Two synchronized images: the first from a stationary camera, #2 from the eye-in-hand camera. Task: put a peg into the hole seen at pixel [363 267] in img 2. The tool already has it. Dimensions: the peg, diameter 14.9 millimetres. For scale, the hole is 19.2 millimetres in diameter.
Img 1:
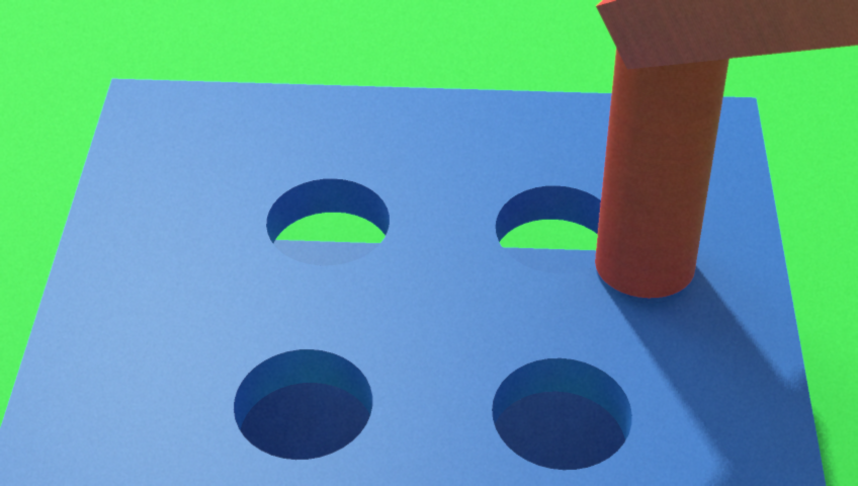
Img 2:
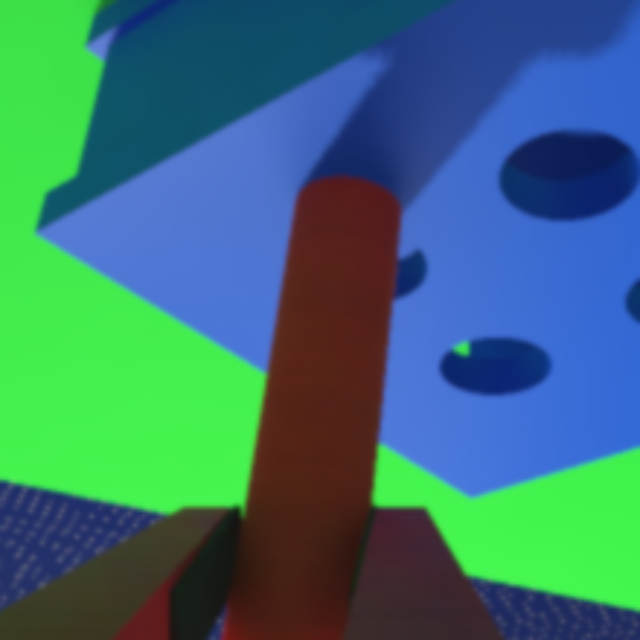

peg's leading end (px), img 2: (348, 209)
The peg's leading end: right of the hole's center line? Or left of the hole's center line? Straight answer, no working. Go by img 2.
left
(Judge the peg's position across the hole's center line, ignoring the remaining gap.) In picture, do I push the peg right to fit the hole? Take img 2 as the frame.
Yes
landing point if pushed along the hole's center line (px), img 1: (644, 267)
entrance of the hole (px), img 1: (557, 228)
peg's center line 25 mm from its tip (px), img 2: (327, 369)
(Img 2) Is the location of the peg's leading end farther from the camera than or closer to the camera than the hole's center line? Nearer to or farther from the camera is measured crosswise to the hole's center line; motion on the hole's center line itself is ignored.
closer
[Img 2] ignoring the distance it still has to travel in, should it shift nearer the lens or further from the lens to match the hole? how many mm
further from the lens, 14.8 mm
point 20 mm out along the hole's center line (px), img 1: (566, 130)
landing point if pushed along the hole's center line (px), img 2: (349, 204)
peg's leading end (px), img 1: (644, 264)
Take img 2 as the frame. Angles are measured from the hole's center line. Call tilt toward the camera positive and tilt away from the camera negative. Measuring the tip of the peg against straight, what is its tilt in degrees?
+3°
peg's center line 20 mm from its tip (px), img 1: (658, 157)
